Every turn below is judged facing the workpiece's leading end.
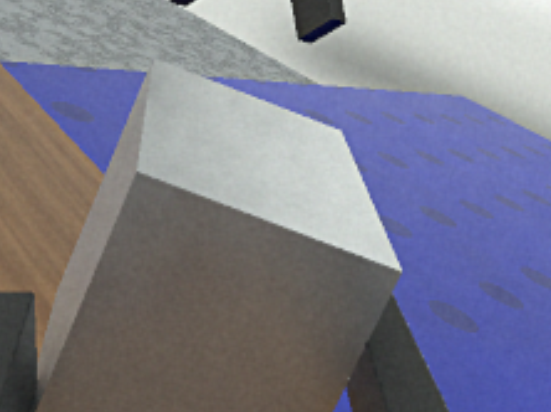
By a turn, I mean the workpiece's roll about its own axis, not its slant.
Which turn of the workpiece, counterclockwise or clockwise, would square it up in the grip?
clockwise
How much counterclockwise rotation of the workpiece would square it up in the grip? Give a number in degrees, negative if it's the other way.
-22.1
